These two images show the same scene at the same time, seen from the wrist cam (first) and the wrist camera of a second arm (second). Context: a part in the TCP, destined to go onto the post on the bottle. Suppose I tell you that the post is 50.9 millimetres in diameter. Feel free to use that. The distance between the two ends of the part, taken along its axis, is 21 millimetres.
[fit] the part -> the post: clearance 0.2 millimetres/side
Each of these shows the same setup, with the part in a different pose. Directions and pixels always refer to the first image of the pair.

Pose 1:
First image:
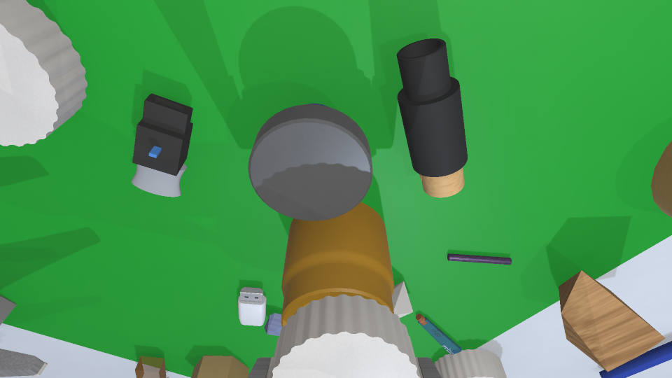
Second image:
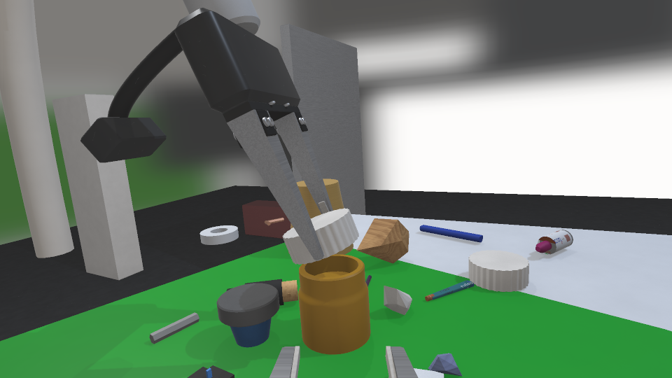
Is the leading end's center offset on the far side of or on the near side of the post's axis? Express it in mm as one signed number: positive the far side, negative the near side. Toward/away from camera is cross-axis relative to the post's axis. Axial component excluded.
-3.8
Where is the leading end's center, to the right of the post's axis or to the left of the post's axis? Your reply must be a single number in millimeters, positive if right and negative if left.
2.5
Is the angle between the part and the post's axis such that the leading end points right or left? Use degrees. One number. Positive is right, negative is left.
0
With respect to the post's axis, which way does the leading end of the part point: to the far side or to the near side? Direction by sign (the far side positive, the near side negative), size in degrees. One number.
18
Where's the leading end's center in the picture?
[343, 351]
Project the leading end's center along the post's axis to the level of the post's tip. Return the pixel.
[343, 321]

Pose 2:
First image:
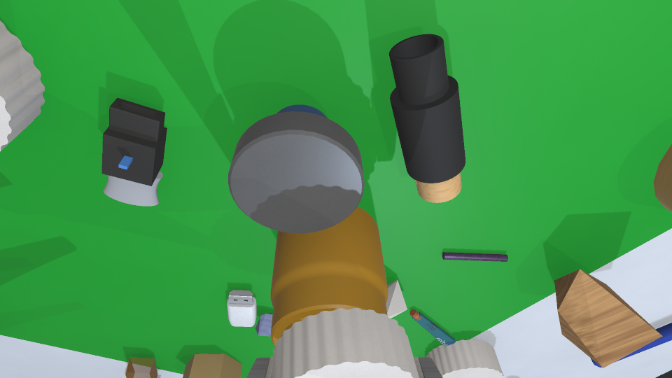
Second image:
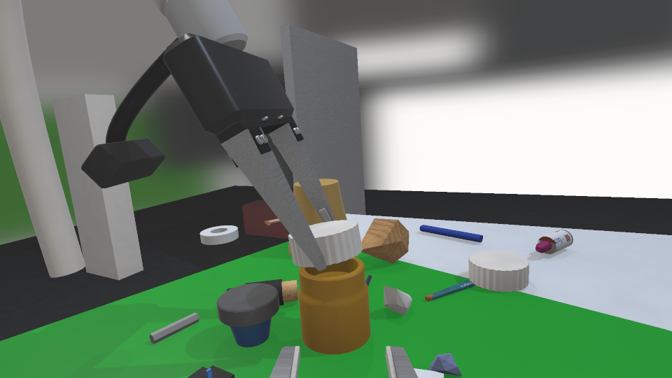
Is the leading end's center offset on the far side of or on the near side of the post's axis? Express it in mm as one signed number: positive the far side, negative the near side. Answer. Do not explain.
-3.1
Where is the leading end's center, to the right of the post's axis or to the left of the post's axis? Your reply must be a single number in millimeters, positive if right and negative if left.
4.4
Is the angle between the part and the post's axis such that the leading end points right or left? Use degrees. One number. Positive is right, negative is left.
-4
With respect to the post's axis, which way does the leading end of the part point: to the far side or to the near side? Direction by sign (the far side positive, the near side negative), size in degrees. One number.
7
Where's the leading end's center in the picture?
[341, 352]
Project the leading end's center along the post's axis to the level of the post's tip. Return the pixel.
[340, 335]

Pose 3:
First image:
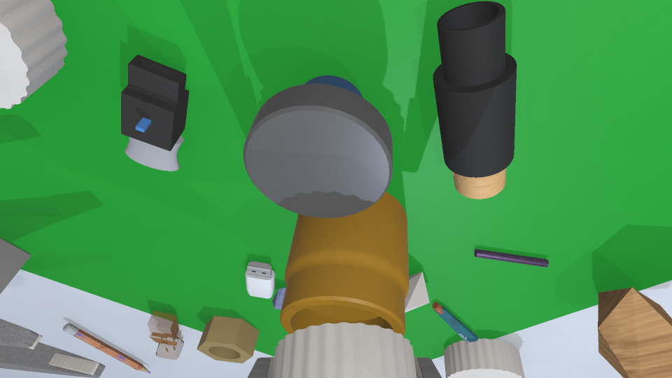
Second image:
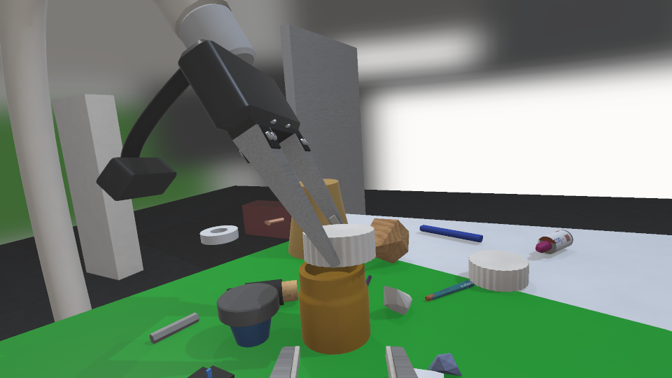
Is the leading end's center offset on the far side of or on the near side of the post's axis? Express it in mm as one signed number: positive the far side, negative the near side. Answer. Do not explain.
6.8
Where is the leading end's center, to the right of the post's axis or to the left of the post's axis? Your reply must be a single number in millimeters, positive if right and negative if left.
2.0
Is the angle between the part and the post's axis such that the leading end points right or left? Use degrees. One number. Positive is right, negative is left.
-6
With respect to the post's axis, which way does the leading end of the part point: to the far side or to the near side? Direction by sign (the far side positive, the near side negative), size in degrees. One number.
1
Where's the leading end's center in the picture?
[344, 352]
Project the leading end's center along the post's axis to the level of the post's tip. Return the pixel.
[345, 337]

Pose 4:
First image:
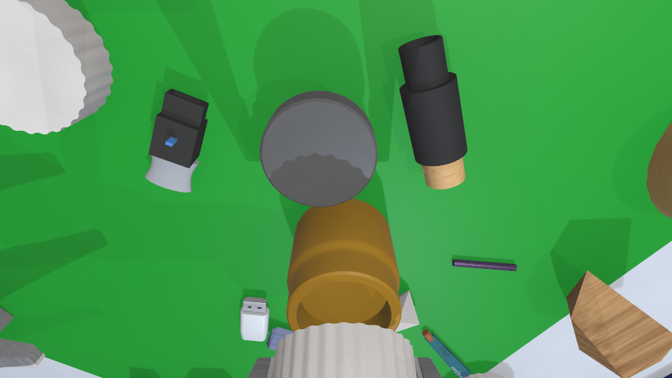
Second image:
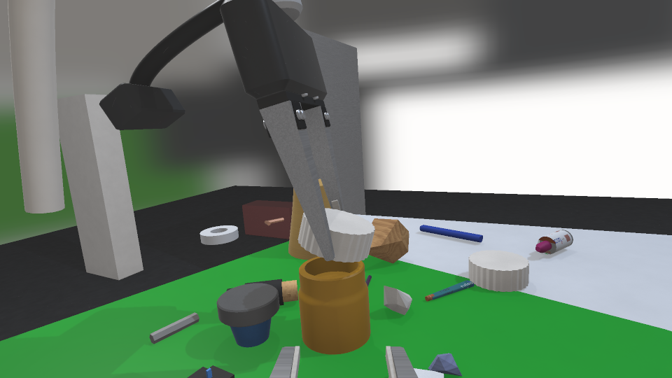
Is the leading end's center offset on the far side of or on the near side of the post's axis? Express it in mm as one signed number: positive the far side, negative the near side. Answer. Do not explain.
2.7
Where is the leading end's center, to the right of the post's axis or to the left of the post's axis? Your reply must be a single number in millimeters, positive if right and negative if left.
-0.2
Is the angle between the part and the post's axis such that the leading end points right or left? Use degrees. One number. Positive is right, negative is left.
0
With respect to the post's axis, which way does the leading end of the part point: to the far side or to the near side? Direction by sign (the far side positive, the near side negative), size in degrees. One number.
-16
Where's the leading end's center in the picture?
[344, 352]
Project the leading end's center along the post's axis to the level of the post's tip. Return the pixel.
[343, 321]

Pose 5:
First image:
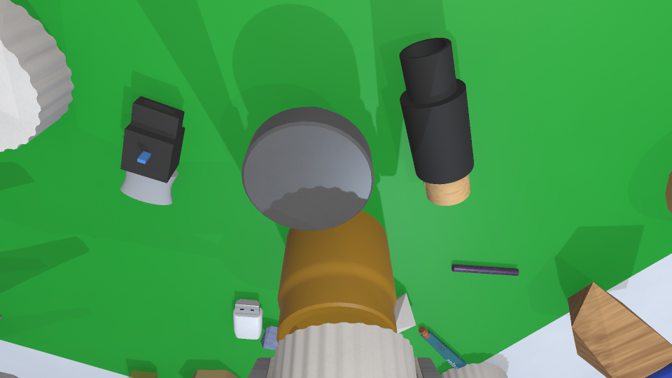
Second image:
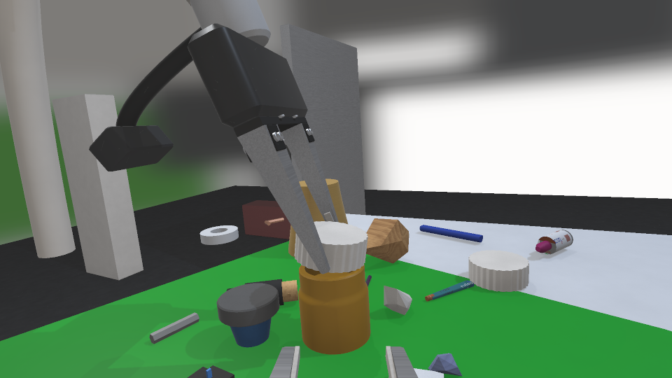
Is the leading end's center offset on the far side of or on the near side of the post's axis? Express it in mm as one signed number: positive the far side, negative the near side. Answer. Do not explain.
-1.4
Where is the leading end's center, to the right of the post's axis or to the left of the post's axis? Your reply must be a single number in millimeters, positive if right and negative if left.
2.8
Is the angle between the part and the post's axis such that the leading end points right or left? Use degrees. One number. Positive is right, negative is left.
0
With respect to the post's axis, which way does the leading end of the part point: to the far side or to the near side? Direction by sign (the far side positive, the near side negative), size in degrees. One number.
-9
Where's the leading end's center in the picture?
[344, 352]
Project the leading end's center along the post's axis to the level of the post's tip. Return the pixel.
[343, 340]

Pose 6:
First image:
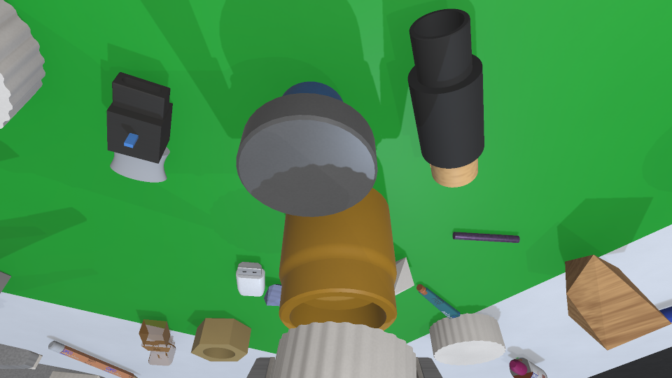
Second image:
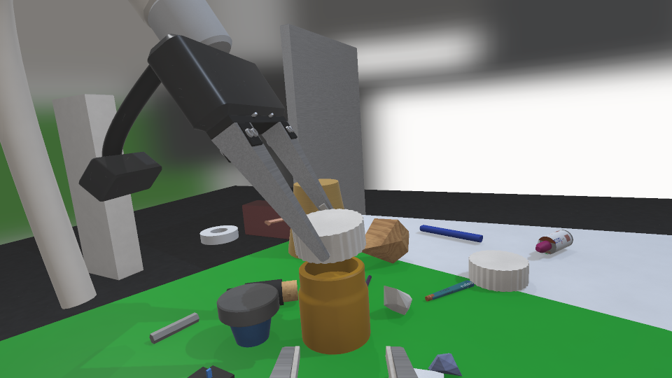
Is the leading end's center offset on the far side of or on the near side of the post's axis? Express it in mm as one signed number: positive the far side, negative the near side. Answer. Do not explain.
-0.1
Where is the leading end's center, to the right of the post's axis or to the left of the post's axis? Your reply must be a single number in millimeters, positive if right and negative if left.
3.5
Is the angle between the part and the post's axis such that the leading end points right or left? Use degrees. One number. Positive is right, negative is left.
6
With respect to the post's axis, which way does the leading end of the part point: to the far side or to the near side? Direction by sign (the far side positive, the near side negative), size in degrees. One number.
2
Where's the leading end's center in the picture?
[346, 352]
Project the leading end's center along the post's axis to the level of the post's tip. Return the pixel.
[345, 318]
